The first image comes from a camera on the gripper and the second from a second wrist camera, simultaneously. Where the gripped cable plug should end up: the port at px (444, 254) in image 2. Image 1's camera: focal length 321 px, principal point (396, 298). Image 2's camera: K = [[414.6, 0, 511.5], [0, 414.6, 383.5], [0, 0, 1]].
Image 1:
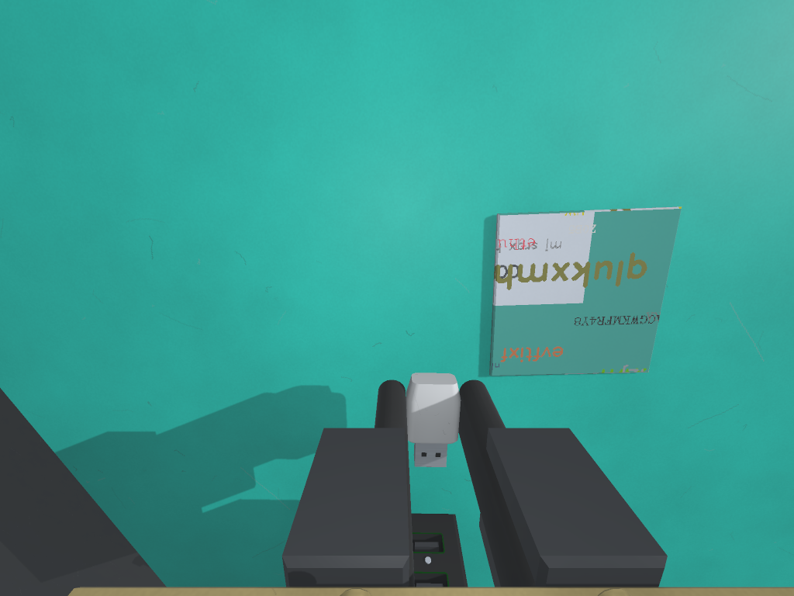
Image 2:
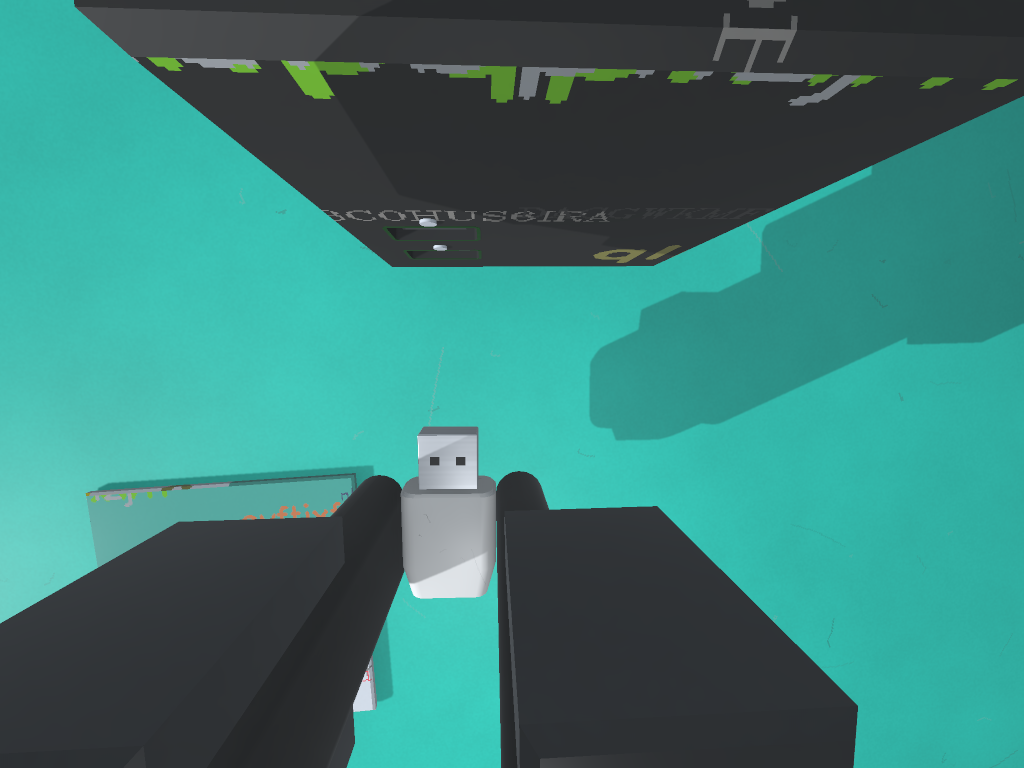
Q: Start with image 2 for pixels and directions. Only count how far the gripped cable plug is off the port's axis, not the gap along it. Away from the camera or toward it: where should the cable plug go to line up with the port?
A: Toward it
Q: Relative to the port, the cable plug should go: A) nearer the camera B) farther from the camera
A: A
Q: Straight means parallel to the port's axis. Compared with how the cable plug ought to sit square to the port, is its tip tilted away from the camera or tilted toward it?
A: Toward it
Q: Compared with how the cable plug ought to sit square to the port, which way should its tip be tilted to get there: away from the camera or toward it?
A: Away from the camera
